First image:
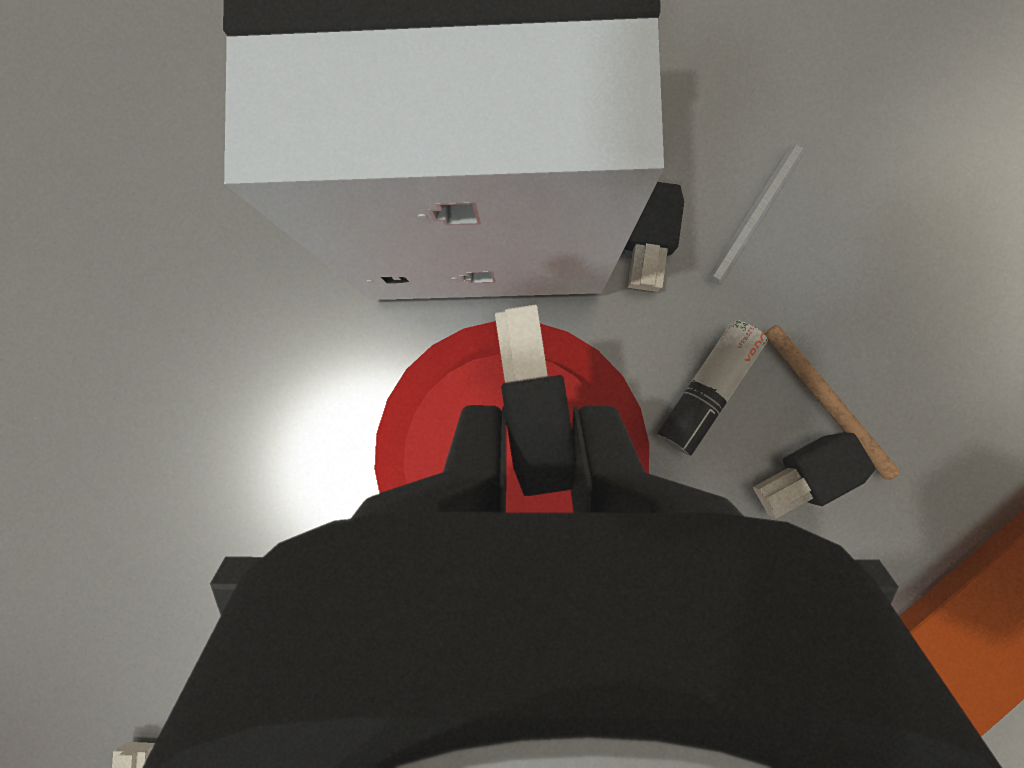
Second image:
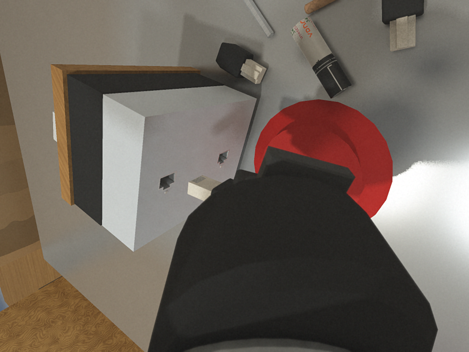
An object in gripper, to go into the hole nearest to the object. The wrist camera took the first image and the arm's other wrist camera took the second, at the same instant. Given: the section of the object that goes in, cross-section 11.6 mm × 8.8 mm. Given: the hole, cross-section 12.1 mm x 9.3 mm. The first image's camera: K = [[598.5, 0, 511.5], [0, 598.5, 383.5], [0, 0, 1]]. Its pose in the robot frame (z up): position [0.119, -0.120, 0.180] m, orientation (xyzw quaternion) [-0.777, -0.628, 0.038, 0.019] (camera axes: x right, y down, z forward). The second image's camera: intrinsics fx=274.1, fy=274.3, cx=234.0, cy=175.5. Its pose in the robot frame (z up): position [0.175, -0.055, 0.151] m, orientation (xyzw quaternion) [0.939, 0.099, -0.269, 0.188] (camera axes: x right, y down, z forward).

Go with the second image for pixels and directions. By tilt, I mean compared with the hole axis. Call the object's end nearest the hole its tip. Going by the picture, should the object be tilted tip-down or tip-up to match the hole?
tip-up

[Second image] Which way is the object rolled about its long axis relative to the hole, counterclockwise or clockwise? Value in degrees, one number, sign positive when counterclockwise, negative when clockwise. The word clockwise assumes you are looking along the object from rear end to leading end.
-2

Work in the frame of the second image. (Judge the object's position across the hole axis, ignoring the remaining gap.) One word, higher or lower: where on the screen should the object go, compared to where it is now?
lower

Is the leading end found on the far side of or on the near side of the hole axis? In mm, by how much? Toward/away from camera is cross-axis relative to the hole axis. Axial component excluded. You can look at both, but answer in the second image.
near side, 14.0 mm
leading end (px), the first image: (520, 310)
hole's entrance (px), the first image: (459, 214)
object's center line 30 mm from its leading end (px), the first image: (541, 448)
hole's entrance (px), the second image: (167, 180)
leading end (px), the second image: (194, 184)
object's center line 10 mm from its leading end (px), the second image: (211, 190)
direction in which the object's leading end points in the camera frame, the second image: [-0.87, -0.32, 0.38]
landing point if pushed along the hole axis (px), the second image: (161, 163)
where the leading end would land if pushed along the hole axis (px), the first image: (517, 200)
